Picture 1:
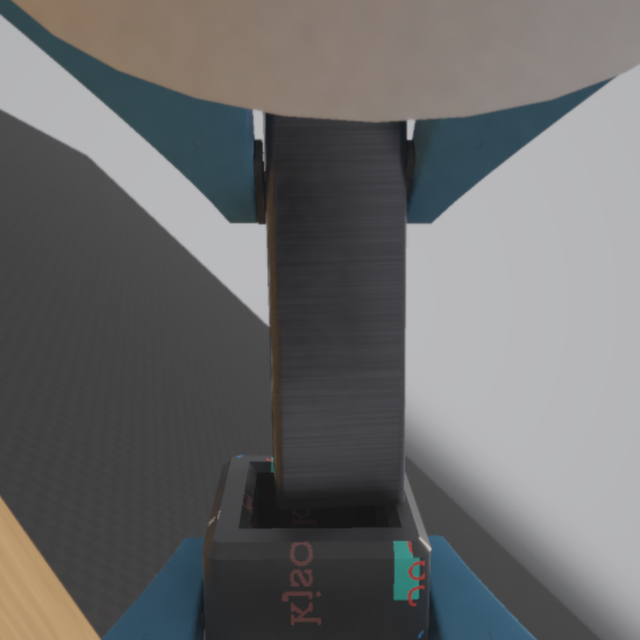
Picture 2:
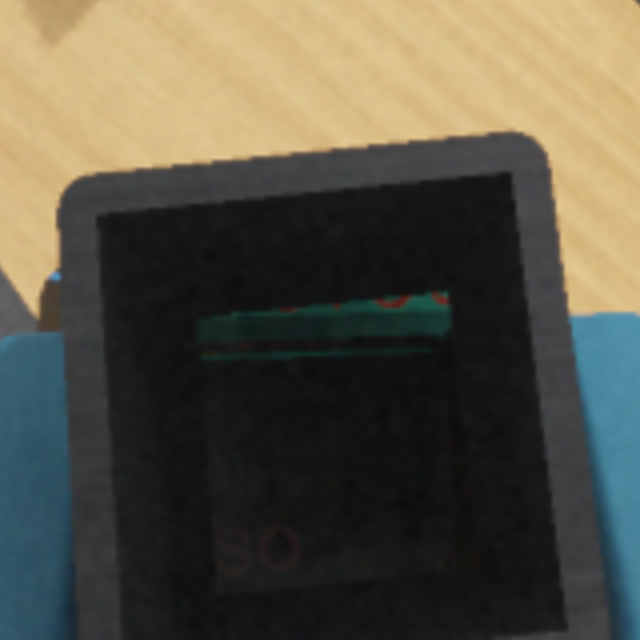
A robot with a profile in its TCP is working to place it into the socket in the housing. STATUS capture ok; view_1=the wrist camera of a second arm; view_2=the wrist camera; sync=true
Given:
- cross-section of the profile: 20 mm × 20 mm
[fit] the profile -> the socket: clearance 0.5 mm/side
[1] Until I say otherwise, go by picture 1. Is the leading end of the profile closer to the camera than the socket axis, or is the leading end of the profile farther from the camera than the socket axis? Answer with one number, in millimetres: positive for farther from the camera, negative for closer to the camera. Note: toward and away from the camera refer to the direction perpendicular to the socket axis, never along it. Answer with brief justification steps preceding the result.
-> Tip at (334,478), socket at (318,491)
Gap along the axis ≈ 0.3 mm
Pushed straight in, it lands at (334,480)
Its miss has a component of 11.2 px farther from the camera
Scale that way ≈ 2.7 px/mm
Offset = 11.2 / 2.7 = 4.1 mm
Final answer: 4.1
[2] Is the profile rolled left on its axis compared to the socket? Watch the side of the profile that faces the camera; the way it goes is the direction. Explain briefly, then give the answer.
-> Across its tip, its midline runs from (274,481) to (393,475)
Matched to the socket, that would run from (274,479) to (394,477)
So it's rolled about 4° right
Final answer: No
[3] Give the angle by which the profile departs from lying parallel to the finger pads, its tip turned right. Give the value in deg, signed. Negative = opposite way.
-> 1
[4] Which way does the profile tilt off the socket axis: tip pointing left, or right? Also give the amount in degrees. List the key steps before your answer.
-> Tip at (334,478)
50 mm back along its center line: (330,174)
If it were straight, that would be at (335,174)
The difference has a component of 5.2 px left
At about 6.52 px/mm, that's 5.2 / 6.52 = 0.8 mm
Its tail end leans asin(0.8 / 50) = 1° that way, so its tip points right
Final answer: Right, 1°
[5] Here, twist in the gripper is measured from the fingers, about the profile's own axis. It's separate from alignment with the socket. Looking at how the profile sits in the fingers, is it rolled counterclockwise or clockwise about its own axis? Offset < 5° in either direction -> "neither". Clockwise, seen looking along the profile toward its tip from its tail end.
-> neither
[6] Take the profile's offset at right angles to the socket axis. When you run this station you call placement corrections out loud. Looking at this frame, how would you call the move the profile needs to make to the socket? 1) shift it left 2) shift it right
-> 1
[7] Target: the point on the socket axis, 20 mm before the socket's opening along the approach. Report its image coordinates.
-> (318,372)
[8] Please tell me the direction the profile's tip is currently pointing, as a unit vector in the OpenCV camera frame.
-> [0.02, 0.98, 0.19]
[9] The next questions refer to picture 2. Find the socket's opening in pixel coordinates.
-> (293,509)
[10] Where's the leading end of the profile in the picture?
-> (335,440)
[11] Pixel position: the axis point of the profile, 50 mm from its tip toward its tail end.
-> (328,426)
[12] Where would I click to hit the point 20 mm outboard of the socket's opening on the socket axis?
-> (291,513)
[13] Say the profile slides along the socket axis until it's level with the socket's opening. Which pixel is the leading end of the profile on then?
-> (334,440)
